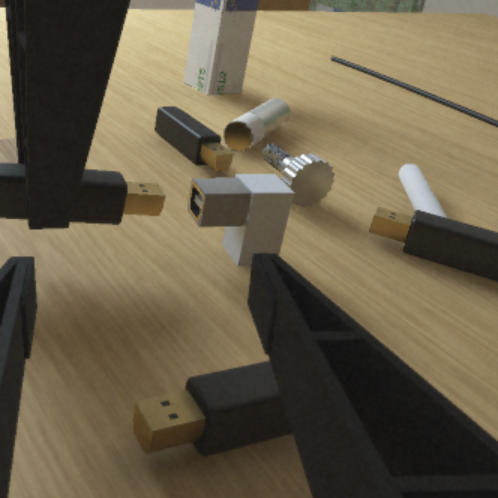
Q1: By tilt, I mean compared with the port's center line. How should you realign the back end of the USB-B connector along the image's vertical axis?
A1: Tilt it down
